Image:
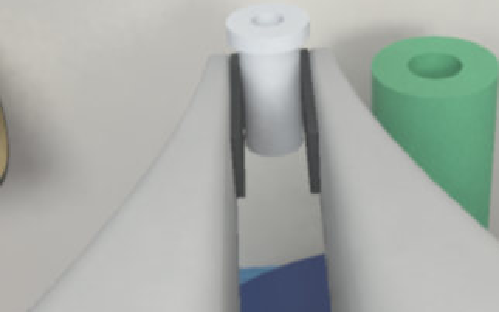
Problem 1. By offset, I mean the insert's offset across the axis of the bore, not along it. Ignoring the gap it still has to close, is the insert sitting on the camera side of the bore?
Yes
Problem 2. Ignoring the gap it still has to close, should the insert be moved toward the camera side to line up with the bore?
No
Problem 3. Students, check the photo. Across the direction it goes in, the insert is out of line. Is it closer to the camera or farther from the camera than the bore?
Closer
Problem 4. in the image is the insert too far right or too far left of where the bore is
too far left
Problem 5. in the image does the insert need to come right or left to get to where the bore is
right
